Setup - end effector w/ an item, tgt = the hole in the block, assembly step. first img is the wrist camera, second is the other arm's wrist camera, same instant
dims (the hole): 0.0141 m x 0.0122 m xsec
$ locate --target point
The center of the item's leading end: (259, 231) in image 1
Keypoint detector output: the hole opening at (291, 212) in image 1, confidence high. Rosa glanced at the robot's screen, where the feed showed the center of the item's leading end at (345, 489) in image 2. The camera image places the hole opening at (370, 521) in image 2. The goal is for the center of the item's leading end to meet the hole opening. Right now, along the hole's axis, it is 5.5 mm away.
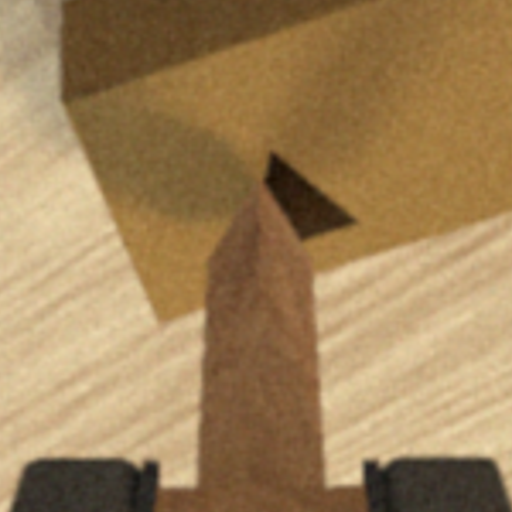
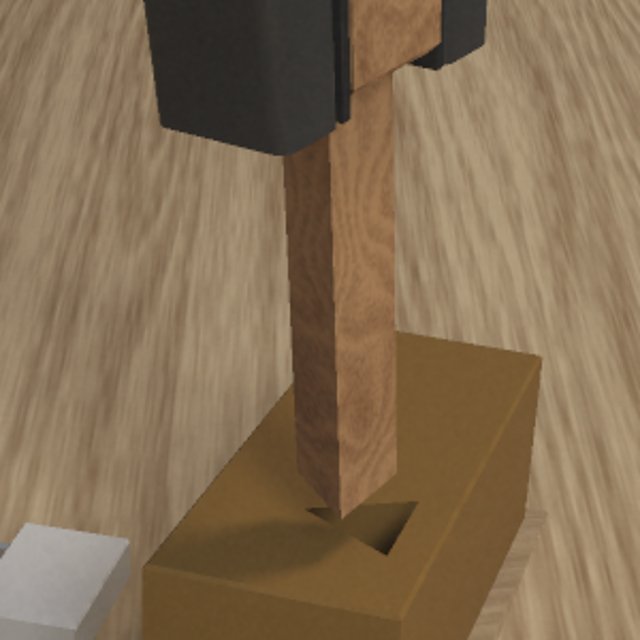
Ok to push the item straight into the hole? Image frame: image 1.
No. Tilt the item's rear end 6 degrees right and 2 degrees farther from the camera, pivoting on its leading end. Turn it 17 degrees counterclockwise, as seen from its rear end. Shift the item 4 mm right and 2 mm farther from the camera. Then push it straight in.
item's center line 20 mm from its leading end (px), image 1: (260, 337)
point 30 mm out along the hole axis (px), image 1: (330, 374)
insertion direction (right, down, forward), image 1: [-0.11, -0.66, 0.75]
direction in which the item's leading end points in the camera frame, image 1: [-0.01, -0.65, 0.76]
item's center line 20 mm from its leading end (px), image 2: (340, 332)
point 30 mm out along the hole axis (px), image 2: (385, 279)
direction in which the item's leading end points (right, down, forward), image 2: [0.00, 0.81, 0.58]
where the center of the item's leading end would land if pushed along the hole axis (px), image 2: (342, 532)
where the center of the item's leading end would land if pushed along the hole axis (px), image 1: (254, 205)
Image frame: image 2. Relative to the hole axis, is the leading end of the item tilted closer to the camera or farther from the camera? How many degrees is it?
4 degrees farther
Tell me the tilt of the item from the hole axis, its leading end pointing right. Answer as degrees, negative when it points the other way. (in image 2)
4
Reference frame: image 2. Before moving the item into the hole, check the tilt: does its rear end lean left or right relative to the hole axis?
left
